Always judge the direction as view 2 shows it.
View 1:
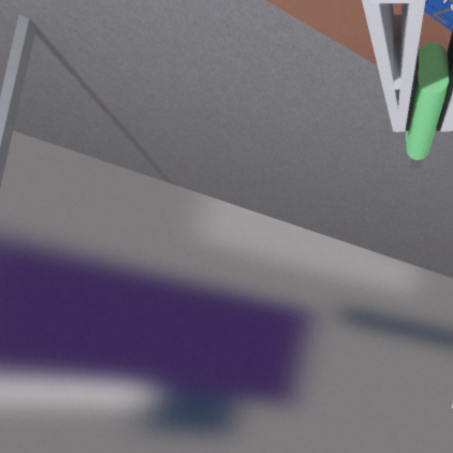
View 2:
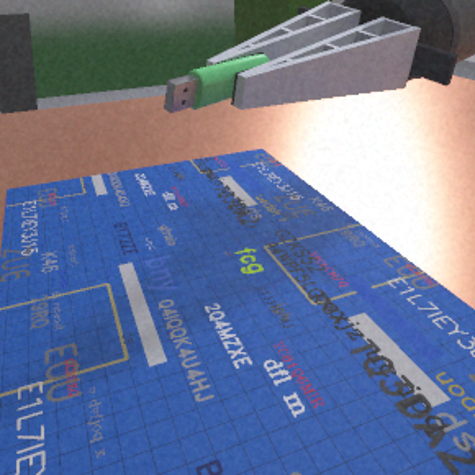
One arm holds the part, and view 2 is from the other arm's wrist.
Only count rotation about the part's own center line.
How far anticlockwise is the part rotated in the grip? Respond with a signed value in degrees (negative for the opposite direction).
-4
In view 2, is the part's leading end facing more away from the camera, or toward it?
Toward
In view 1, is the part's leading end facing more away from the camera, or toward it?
Away
